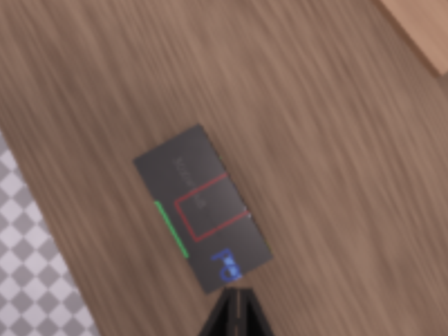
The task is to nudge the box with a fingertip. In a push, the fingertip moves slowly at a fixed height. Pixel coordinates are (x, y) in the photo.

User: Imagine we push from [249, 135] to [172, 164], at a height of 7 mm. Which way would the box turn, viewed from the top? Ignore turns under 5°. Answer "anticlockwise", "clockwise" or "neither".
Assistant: anticlockwise
